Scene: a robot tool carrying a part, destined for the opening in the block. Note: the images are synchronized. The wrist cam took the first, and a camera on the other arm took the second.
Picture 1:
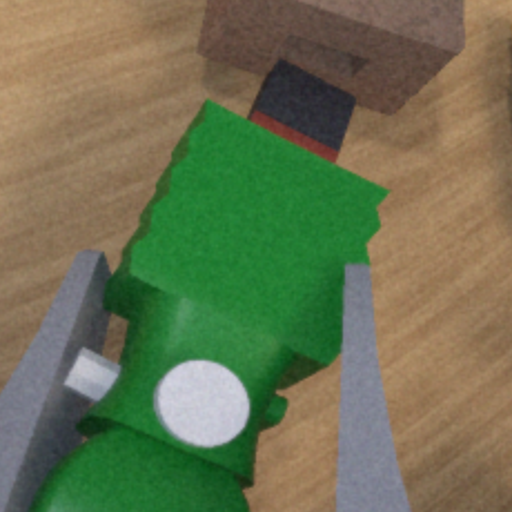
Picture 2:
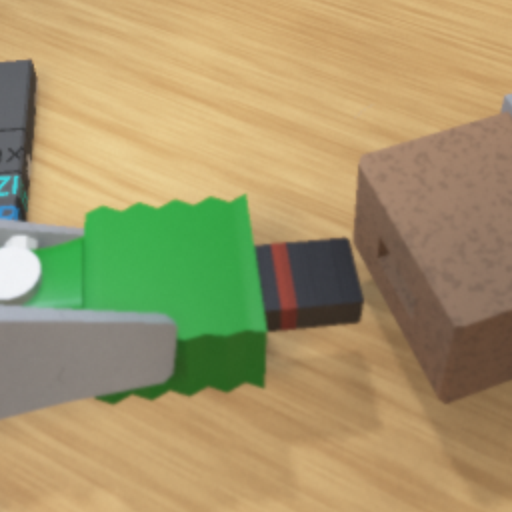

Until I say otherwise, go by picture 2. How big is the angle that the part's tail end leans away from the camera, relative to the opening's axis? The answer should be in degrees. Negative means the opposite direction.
5

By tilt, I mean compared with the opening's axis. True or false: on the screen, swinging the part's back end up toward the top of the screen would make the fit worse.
True

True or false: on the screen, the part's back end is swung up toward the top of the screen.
True

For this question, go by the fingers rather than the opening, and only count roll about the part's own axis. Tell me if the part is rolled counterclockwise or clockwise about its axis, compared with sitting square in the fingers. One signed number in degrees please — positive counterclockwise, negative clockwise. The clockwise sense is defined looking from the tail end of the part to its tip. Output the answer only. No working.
-28
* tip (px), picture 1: (310, 87)
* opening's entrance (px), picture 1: (321, 57)
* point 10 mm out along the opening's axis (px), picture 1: (316, 111)
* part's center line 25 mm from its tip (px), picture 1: (258, 221)
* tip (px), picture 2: (354, 279)
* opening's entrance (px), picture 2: (395, 277)
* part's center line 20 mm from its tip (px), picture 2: (234, 290)
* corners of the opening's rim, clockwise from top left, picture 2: (379, 235), (415, 298), (412, 320), (377, 258)
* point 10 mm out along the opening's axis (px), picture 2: (340, 296)
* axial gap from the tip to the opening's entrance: 6.7 mm
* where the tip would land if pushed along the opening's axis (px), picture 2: (391, 267)
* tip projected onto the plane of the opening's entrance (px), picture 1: (314, 51)

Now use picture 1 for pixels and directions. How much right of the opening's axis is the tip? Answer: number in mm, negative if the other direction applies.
-1.2
